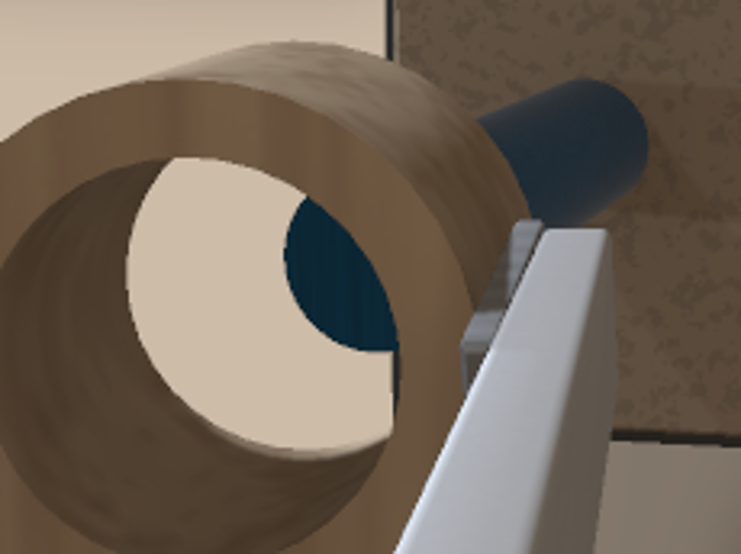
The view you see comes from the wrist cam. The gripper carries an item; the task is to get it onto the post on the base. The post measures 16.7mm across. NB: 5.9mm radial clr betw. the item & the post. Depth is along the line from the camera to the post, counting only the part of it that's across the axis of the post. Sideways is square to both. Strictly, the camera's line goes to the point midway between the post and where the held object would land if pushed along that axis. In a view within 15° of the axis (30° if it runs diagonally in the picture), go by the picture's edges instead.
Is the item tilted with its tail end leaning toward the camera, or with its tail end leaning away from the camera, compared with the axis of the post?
toward
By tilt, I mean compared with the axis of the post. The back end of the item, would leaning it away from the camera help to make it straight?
Yes
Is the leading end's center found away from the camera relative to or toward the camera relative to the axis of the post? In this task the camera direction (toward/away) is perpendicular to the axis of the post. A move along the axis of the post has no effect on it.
toward
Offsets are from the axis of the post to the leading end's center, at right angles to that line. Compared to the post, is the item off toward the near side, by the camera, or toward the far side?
Toward the near side, 1 mm.
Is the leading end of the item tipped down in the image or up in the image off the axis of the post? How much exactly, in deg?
up, 4.5 deg
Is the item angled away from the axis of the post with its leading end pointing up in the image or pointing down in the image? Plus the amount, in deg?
up, 4.5 deg
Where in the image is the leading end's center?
(301, 279)
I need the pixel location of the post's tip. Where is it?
(371, 261)
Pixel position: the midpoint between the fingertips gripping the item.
(265, 300)
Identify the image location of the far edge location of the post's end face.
(295, 301)
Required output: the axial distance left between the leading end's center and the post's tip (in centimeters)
1.3 cm
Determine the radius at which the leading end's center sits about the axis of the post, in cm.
0.2 cm
